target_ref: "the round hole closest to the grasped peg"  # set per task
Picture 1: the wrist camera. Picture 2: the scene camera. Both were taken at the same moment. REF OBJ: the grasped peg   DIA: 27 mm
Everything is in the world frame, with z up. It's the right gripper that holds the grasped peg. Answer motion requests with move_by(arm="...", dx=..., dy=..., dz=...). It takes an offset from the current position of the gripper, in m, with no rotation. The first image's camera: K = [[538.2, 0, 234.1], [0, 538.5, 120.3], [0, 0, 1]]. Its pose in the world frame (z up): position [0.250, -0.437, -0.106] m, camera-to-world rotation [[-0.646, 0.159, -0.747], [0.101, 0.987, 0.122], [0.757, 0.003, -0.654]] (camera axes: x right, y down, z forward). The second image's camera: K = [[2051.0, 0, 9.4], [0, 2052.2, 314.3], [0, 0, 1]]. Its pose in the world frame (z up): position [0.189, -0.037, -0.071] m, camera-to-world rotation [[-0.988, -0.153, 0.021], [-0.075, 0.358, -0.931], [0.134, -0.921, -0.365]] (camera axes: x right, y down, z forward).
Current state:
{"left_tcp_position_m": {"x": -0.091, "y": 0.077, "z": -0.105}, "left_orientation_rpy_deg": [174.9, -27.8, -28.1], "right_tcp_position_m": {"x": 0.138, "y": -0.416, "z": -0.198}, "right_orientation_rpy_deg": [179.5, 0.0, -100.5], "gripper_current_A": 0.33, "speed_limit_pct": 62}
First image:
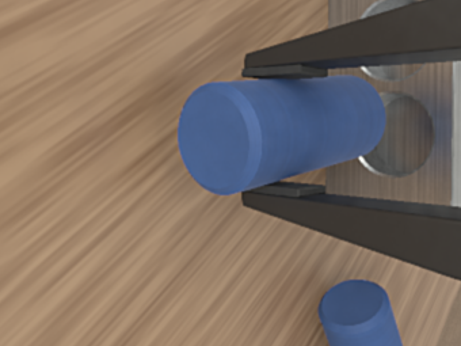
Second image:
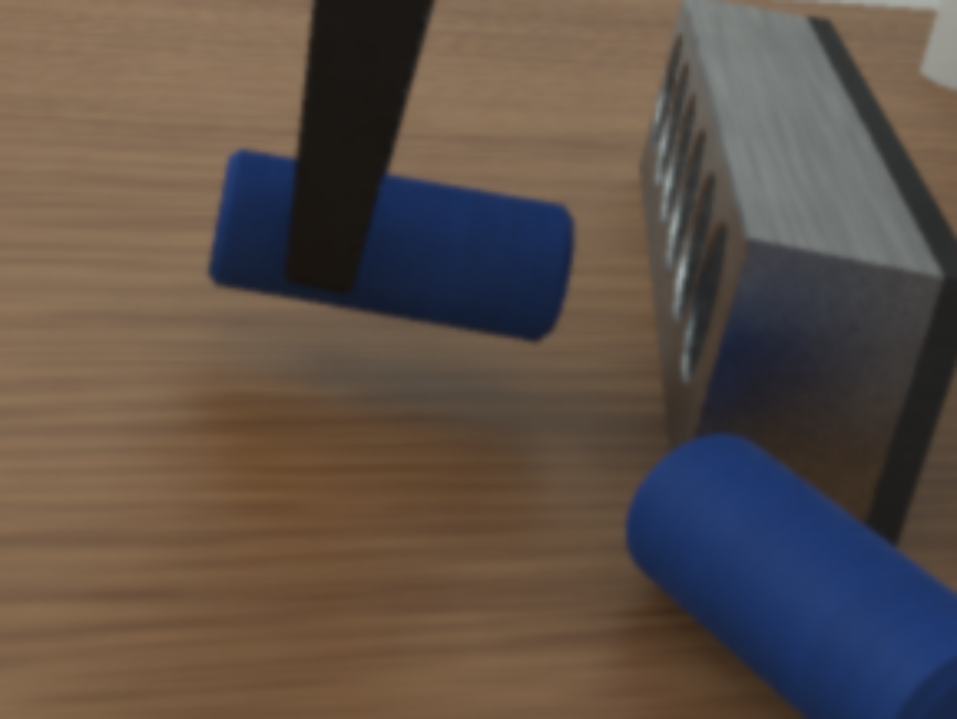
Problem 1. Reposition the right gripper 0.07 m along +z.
move_by(arm="right", dx=0.000, dy=0.000, dz=0.070)
